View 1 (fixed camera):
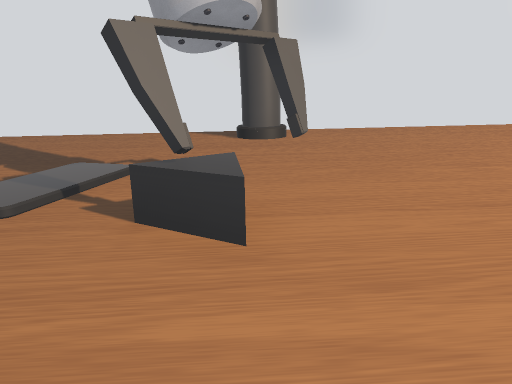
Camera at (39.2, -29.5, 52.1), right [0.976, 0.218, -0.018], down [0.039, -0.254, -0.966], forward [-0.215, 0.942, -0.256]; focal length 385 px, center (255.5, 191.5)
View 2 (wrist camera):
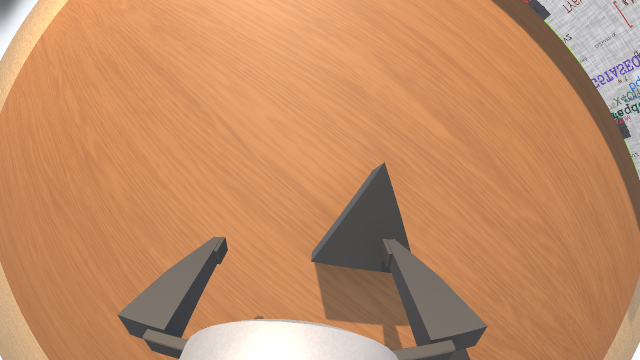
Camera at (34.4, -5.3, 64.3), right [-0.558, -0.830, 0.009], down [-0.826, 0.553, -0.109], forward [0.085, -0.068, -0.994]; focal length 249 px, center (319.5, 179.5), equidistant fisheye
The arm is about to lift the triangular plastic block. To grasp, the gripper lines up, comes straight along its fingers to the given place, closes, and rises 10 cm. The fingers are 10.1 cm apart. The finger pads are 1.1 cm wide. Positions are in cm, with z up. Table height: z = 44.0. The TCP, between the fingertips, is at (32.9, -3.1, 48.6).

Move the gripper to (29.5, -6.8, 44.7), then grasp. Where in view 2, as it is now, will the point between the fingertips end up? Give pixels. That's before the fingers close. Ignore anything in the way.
(367, 247)

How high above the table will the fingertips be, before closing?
0.7 cm

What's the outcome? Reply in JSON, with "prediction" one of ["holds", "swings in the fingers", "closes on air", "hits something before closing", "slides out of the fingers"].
{"prediction": "holds"}

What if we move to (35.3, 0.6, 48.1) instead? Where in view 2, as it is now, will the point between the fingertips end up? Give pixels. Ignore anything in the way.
(237, 243)

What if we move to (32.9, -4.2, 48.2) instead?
(316, 236)

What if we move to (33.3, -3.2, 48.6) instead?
(300, 240)

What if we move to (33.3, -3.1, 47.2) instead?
(300, 238)
